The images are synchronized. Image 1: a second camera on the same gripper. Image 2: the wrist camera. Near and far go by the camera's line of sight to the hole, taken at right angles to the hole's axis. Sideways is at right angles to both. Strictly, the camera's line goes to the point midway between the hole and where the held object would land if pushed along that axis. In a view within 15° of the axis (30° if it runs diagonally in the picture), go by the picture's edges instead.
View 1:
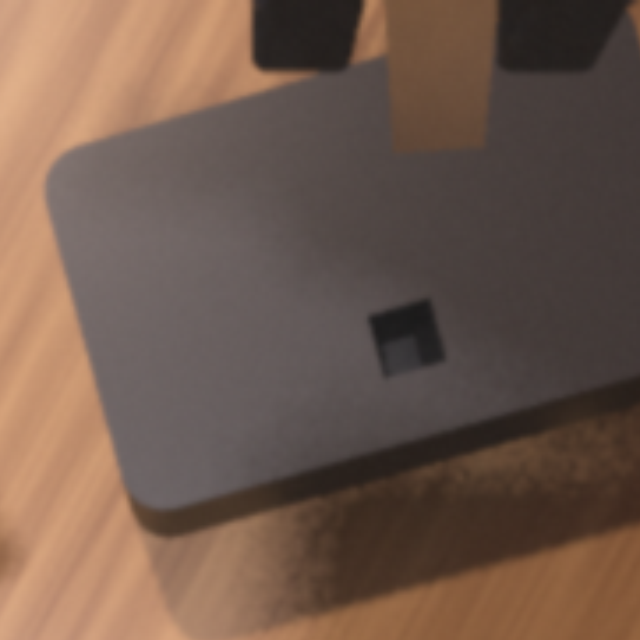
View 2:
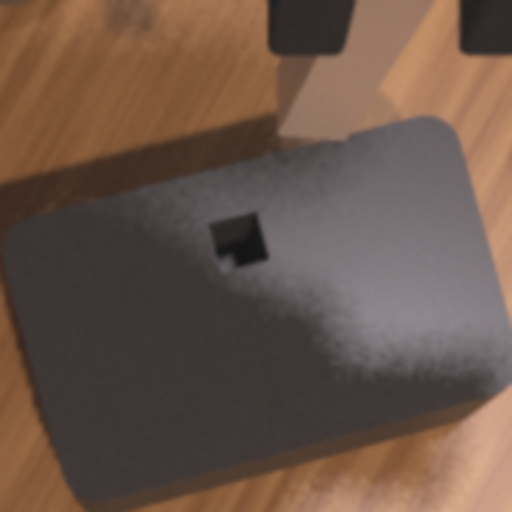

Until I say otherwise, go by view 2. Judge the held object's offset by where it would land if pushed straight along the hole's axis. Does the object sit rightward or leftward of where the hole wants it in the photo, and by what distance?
Rightward, 5 mm

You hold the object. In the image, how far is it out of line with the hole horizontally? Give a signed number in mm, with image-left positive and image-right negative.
-5 mm

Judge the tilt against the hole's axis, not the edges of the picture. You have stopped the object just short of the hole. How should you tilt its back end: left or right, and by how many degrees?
Left, 8°

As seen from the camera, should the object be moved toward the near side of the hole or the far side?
far

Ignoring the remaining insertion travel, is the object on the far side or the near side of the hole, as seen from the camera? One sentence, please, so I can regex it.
It is on the near side.

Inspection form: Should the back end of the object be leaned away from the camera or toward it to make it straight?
The back end should be leaned 3° toward the camera.

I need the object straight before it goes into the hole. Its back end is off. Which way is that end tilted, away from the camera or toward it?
Away from the camera.

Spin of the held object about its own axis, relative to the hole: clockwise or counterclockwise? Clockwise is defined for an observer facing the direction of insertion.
Clockwise
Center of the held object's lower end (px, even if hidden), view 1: [438, 106]
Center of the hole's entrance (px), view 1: [407, 338]
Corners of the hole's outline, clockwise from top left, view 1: [366, 315], [430, 297], [447, 360], [384, 379]
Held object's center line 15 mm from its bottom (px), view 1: [439, 22]
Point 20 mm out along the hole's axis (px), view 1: [430, 282]
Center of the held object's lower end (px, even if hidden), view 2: [309, 105]
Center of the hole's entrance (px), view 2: [239, 241]
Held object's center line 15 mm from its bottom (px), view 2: [351, 30]
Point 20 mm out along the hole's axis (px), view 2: [248, 191]
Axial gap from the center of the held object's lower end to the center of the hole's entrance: 54 mm
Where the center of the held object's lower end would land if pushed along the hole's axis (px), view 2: [265, 266]
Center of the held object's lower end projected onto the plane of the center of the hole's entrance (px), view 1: [372, 307]

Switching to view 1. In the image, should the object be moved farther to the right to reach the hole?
Yes

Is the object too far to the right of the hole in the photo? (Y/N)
N
